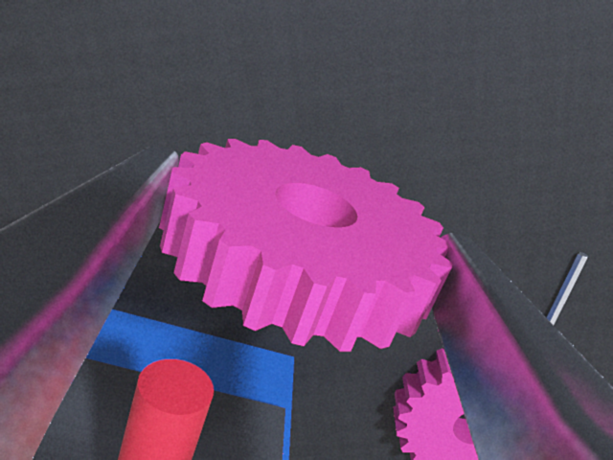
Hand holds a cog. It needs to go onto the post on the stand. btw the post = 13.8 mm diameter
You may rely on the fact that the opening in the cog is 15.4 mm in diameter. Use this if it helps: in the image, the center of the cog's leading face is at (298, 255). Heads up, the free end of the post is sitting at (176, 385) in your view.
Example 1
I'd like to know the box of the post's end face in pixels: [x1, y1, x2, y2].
[138, 359, 213, 414]

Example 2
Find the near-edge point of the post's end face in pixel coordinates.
(165, 412)

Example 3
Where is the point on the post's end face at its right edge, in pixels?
(212, 397)

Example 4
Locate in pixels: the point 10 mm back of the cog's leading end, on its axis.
(314, 210)

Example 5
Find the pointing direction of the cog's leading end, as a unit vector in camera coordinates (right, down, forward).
[-0.30, 0.84, 0.46]

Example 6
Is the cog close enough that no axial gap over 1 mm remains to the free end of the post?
no

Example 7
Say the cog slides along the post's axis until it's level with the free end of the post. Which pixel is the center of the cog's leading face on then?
(261, 356)

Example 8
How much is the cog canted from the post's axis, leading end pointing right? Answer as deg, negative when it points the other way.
+1

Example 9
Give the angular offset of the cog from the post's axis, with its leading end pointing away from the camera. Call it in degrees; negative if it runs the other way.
0

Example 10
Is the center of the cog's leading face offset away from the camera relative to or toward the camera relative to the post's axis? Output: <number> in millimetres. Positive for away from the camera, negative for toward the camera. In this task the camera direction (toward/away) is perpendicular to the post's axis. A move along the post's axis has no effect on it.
+15.1

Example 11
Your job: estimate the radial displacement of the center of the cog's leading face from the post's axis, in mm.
20.5 mm
